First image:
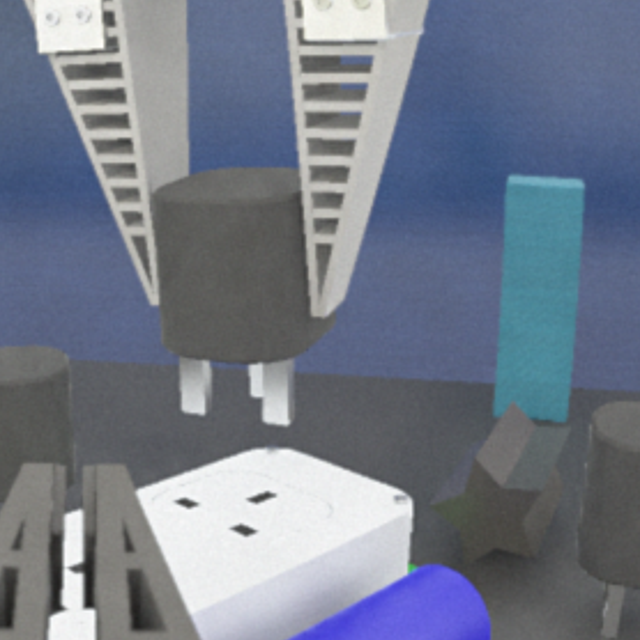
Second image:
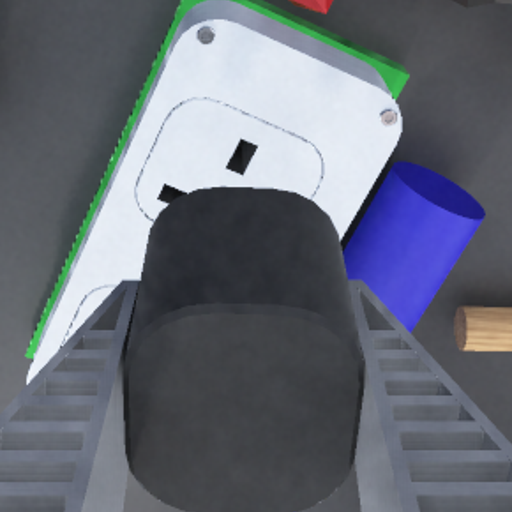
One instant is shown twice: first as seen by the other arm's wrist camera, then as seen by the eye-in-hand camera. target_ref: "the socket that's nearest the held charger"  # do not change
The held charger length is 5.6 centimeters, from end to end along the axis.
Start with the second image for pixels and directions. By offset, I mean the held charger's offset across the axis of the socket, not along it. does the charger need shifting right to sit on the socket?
no
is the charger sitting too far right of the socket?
yes
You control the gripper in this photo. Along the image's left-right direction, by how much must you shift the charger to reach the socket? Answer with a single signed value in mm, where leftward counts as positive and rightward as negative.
+2.7 mm
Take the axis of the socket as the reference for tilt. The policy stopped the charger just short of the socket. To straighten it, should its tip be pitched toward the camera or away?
Its tip should be pitched away from the camera.
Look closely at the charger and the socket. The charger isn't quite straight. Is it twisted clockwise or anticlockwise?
anticlockwise
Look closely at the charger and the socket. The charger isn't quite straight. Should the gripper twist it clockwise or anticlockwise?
clockwise
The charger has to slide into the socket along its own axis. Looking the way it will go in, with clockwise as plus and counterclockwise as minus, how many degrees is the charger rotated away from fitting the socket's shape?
-23°
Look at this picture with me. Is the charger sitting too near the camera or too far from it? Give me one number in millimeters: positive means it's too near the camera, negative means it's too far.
+0.8 mm
